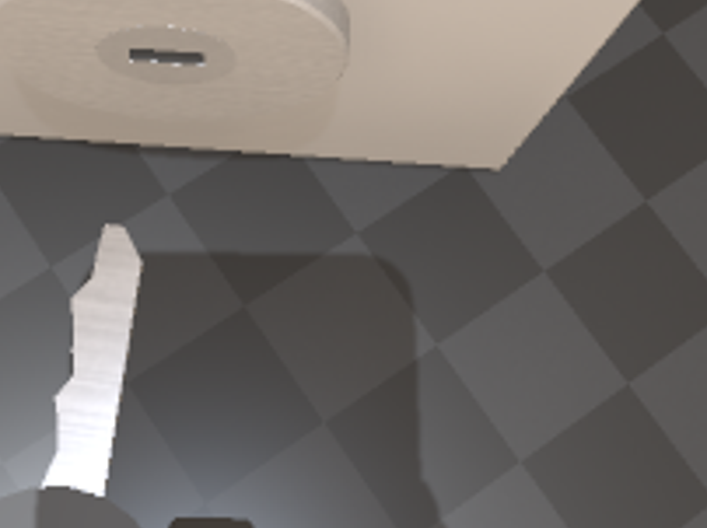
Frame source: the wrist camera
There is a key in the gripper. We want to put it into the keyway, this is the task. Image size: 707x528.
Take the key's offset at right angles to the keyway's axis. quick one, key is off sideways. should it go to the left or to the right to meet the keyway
to the right
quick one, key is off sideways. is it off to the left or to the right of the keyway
to the left
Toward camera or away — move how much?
14.8 mm toward the camera.
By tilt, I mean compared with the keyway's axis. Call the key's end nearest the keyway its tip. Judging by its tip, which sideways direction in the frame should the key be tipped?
Left
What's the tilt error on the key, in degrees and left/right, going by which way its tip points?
5° right
